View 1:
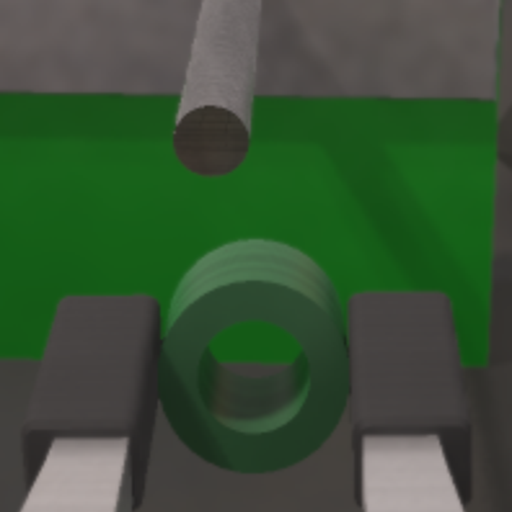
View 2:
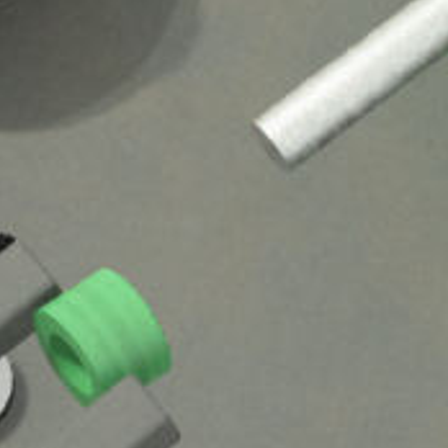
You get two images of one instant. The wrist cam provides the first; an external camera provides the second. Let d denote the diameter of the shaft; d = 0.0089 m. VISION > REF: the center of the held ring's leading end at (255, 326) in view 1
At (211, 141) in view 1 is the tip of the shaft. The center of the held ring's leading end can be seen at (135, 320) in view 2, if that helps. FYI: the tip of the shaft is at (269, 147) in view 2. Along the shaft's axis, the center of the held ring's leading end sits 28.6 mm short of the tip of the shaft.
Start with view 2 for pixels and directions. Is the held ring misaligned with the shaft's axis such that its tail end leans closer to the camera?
Yes
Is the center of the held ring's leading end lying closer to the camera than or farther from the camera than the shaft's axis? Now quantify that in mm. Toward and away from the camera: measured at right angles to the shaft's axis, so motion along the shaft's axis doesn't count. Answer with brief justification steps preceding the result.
View 2: leading end at (135, 320), shaft at (269, 147)
View 1: leading end at (255, 326), shaft at (211, 141)
Let g be the gap along the axis, d the offset away from view 2's camera, and s the offset downward in view 2
s ≈ 7.8 mm
In view 2 it looks 28.5 mm out along the axis: 0.98 g + 0.2 d = 28.5
In view 1 it looks 16.2 mm out along the axis: 0.43 g + 0.87 d + 0.25 s = 16.2
Solving: g = 28.6 mm, d = 2.2 mm
=> 2.2 mm farther
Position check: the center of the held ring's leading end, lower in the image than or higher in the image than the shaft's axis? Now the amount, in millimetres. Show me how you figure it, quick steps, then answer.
Leading end at (135, 320), shaft at (269, 147)
Gap along the axis ≈ 28.6 mm
Pushed straight on, it lands at (300, 193)
Its miss has a component of 55.8 px down in the image
Scale that way ≈ 7.19 px/mm
Offset = 55.8 / 7.19 = 7.8 mm
=> 7.8 mm lower
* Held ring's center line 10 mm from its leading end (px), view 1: (253, 372)
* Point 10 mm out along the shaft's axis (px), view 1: (204, 182)
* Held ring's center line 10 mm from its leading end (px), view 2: (75, 360)
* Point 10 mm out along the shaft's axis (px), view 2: (212, 190)
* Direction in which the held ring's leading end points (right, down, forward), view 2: [0.73, -0.48, 0.49]
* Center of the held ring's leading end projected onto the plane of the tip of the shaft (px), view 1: (264, 183)
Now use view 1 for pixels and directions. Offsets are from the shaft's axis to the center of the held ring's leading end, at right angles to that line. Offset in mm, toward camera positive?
-4.6 mm
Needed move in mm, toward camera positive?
4.6 mm
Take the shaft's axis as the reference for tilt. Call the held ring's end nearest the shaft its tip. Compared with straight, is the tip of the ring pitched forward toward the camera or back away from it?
The tip is pitched back away from the camera.
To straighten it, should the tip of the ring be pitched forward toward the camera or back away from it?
The tip should be pitched forward toward the camera.
